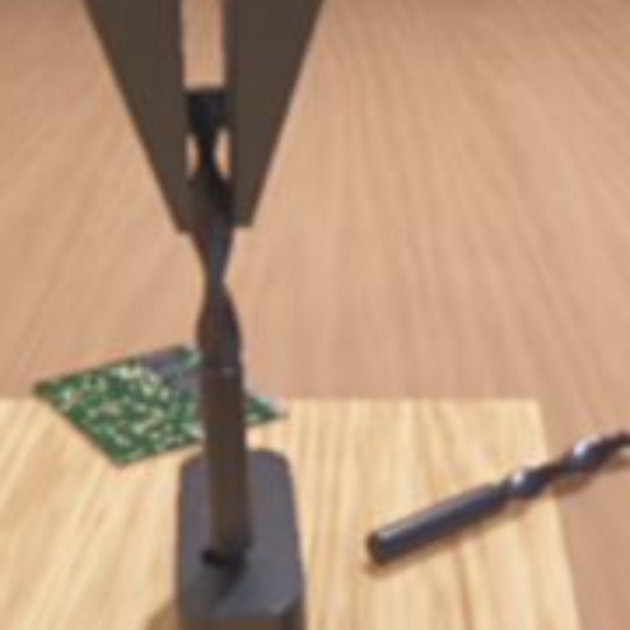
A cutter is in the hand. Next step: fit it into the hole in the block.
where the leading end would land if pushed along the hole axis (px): [233, 558]
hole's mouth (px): [222, 555]
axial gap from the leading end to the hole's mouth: 3 mm
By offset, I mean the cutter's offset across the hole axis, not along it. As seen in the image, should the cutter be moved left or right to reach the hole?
Left
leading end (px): [232, 547]
